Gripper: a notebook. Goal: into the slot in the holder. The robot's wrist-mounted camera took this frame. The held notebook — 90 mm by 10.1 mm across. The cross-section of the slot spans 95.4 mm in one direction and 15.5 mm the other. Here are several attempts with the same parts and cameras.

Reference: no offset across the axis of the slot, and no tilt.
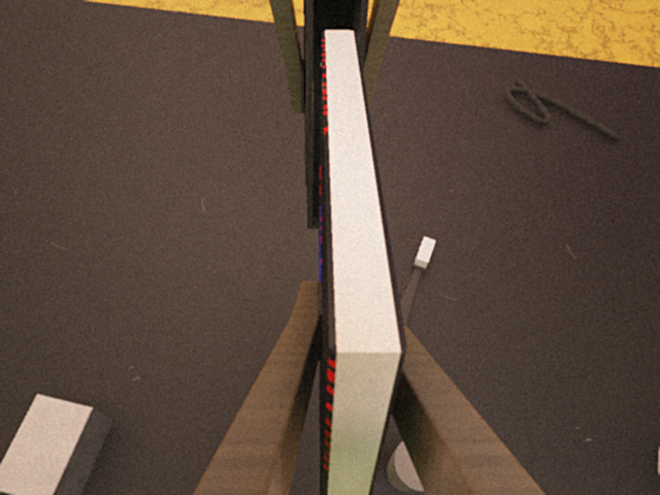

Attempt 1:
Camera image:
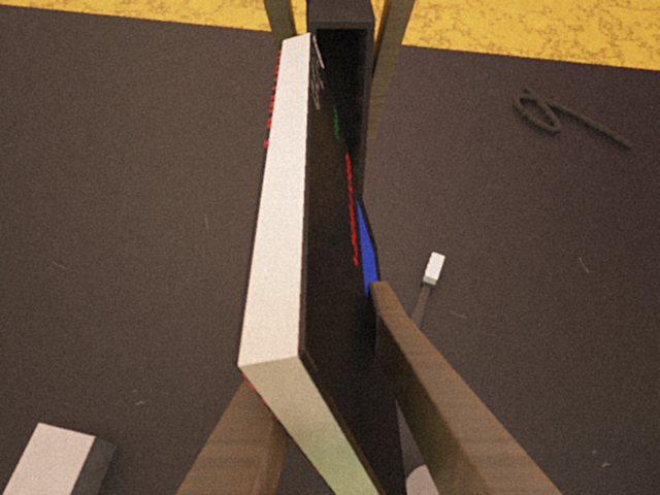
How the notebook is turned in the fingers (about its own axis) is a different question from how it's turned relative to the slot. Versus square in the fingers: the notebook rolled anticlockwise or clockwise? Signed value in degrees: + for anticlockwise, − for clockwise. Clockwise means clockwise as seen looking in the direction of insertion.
17
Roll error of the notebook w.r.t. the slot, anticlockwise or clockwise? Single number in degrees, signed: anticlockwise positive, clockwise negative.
16
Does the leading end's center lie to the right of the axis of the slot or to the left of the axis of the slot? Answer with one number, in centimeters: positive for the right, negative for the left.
-0.05
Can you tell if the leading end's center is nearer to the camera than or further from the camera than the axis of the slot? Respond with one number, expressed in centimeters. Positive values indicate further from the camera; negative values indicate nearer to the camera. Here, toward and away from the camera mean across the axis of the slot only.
-0.35
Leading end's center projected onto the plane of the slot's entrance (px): (336,154)
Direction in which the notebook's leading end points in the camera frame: [-0.01, -0.69, 0.72]

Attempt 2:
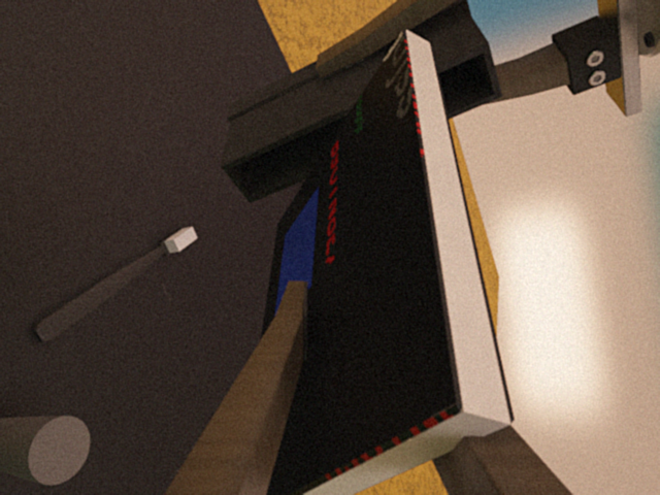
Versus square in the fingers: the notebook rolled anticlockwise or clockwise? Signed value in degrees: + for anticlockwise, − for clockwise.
-26
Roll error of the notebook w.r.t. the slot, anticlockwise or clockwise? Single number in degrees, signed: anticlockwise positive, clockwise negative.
36
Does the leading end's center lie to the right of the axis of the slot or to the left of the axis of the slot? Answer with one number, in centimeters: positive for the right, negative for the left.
-0.49
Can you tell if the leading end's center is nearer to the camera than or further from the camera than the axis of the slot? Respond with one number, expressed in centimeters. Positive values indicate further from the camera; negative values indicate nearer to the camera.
0.21
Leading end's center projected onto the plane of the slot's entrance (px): (341,140)
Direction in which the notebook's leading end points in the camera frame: [0.04, -0.75, 0.66]

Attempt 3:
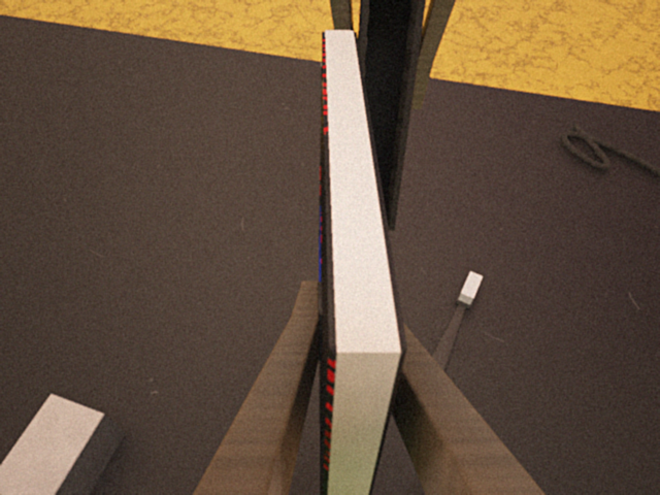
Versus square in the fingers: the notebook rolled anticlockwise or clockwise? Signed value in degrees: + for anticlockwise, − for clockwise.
0
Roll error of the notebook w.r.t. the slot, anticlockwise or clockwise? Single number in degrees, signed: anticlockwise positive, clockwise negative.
0
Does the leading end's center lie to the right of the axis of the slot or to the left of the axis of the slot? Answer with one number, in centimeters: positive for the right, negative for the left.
-1.55
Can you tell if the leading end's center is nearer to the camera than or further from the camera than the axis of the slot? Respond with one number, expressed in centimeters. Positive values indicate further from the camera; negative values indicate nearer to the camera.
1.26
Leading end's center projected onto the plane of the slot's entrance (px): (337,144)
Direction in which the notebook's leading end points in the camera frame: [-0.02, -0.69, 0.72]

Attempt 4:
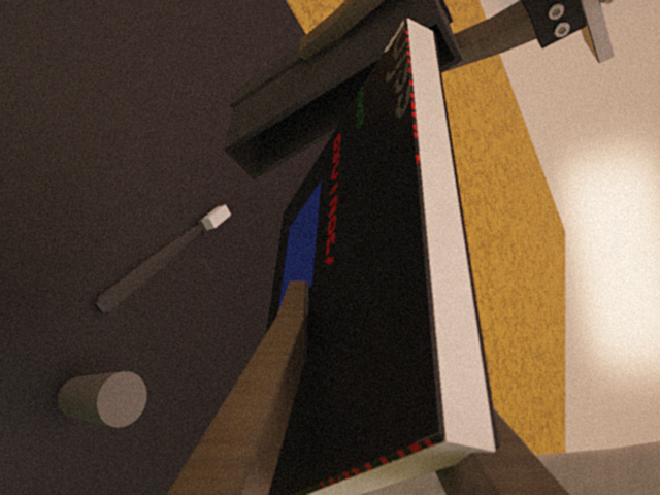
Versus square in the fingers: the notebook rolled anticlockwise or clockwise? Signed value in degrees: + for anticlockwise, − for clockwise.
-24
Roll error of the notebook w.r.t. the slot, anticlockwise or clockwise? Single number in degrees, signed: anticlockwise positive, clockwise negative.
30
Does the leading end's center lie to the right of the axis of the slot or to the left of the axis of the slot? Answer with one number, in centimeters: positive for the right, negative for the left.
0.42
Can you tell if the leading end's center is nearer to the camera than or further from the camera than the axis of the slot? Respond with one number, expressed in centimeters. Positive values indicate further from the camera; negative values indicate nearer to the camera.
-0.68
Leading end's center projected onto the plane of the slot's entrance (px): (344,93)
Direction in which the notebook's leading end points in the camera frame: [0.05, -0.79, 0.61]

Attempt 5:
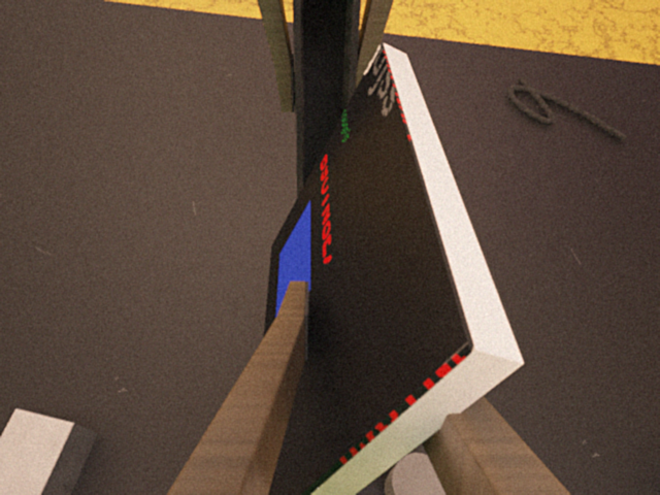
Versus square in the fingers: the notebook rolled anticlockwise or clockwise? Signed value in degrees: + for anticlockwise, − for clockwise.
-24
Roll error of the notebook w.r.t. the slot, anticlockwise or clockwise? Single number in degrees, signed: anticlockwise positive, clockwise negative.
-24
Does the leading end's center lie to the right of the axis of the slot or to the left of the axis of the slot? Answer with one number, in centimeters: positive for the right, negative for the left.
0.18
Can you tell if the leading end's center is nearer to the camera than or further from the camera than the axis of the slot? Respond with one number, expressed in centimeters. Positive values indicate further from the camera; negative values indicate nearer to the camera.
0.89
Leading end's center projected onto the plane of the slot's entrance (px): (329,154)
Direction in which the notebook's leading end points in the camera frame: [-0.03, -0.68, 0.73]

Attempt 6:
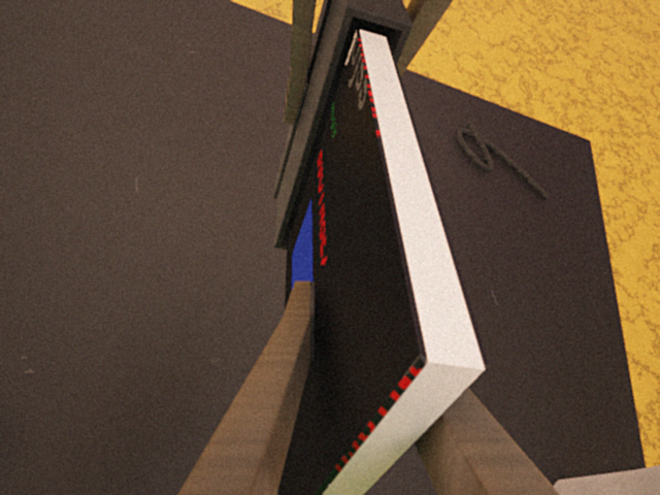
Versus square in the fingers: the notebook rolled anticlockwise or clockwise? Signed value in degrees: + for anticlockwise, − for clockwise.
-15
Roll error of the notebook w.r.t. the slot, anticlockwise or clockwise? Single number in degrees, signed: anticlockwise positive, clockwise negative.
0
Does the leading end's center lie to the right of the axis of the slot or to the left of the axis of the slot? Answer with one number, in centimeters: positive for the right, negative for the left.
-0.07
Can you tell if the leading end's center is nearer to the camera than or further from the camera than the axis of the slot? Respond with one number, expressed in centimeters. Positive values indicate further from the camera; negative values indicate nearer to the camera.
-0.02
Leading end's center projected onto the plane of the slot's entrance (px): (329,156)
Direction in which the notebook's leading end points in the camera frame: [-0.03, -0.71, 0.71]

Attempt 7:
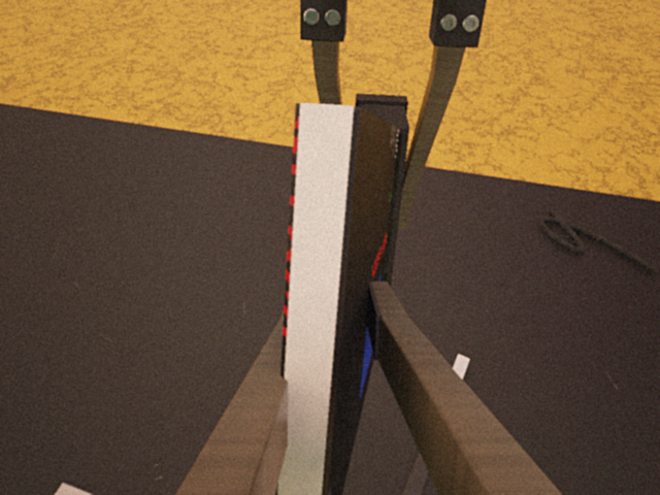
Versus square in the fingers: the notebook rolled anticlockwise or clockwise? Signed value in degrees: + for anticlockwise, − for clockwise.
-4
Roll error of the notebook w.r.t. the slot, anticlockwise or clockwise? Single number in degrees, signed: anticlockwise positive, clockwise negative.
0
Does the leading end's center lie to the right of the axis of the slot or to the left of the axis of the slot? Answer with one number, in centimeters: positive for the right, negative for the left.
0.05
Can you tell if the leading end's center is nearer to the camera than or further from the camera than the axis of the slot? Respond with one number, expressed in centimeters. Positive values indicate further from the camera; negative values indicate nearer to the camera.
-0.79
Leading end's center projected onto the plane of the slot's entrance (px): (373,226)
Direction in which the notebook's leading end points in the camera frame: [0.19, -0.21, 0.96]
